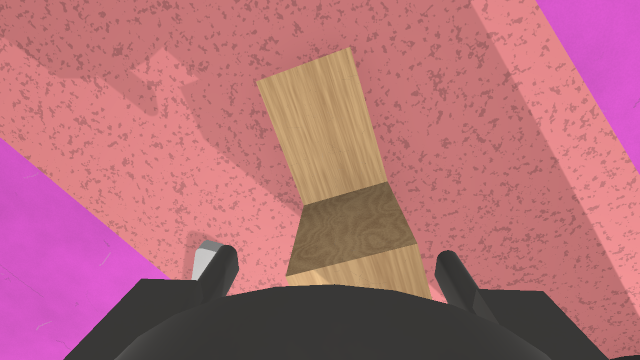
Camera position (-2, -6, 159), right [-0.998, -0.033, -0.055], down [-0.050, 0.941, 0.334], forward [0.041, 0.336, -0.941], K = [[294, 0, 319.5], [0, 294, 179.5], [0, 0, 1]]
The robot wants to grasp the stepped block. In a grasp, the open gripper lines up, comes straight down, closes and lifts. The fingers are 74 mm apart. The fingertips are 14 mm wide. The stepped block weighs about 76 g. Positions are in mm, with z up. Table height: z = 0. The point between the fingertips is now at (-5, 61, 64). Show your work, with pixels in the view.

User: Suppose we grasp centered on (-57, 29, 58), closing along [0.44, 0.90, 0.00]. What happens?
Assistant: Open fingertips: (424, 262) and (562, 89)
Their height above the table: 58 mm
Way in: a finger hits the stepped block at (415, 290).
Answer: A finger hits the stepped block on the way in.
